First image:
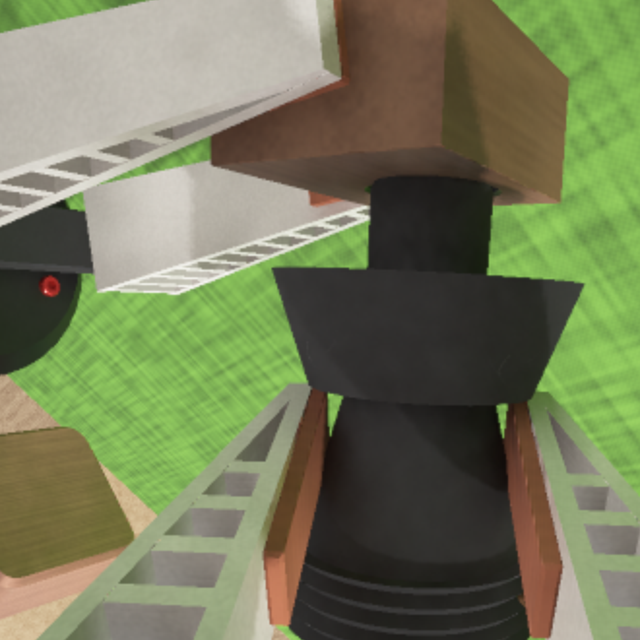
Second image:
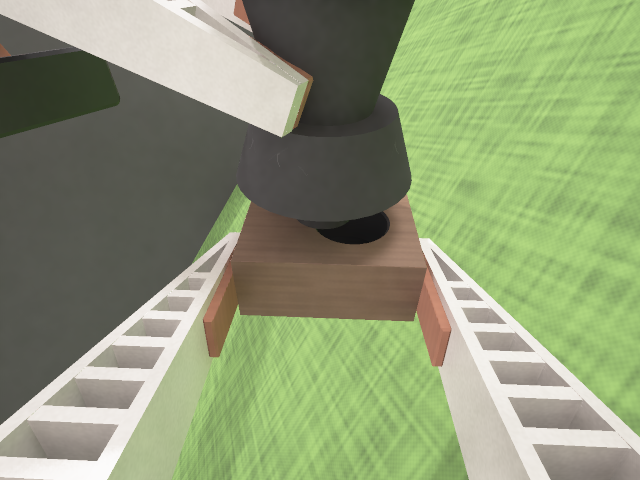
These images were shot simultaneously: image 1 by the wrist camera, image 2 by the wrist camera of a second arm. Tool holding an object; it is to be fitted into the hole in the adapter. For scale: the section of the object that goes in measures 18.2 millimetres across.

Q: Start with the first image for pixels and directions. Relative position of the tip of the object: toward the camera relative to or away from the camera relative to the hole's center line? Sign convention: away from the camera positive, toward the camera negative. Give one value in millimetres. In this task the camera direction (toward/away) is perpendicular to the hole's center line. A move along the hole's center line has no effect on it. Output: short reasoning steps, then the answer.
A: The first image: tip at (432, 185), hole at (432, 191)
The second image: tip at (323, 211), hole at (351, 220)
Let g be the gap along the axis, d the offset away from the first image's camera, and s the offset to the right in the first image
s ≈ -0.1 mm
In the first image it looks -0.9 mm out along the axis: 0.99 g + 0.15 d = -0.9
In the second image it looks -8.4 mm across the axis (right is positive): 0.93 d + 0.38 s = -8.4
Solving: g = 0.5 mm, d = -9.0 mm
So: -9.0
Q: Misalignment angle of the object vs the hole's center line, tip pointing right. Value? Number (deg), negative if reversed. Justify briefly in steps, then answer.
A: Tip at (432, 185)
50 mm back along its center line: (412, 510)
If it were straight, that would be at (419, 512)
The difference has a component of 7.3 px left
At about 6.28 px/mm, that's 7.3 / 6.28 = 1.2 mm
Its back end leans asin(1.2 / 50) = 1° that way, so its tip points right
So: 1
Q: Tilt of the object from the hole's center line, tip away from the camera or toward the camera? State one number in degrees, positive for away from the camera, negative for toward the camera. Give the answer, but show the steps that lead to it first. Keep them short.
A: If it were straight, the object would be seen about 81° from end-on
It's seen about 82° from end-on
Its back end leans 82 - 81 = 1° away from the camera, so its tip points toward the camera
So: -1
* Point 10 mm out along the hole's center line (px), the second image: (353, 189)
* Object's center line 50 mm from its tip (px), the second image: (327, 9)
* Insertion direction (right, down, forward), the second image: [-0.01, 0.78, 0.63]
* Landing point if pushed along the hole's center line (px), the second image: (322, 212)
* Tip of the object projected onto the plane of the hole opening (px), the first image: (432, 182)
